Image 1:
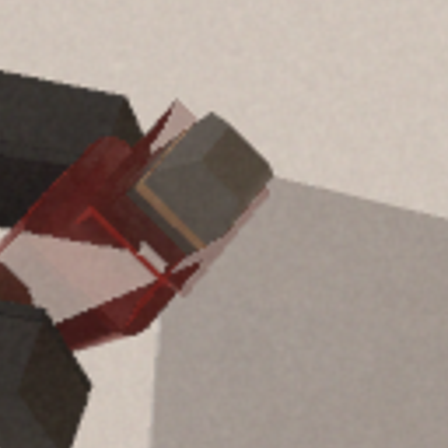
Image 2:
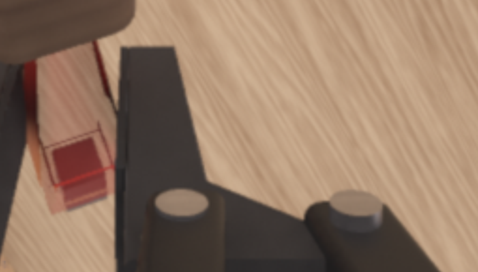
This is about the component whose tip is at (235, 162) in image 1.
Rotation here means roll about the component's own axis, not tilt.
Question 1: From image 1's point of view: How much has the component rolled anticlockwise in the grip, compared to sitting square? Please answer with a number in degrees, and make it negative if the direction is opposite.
-19
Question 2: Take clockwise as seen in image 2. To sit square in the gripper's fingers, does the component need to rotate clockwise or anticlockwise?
clockwise
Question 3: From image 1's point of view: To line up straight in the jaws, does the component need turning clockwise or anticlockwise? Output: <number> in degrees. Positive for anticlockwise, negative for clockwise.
19
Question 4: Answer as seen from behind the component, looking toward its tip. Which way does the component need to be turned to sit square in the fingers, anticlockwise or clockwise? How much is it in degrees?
19 degrees clockwise
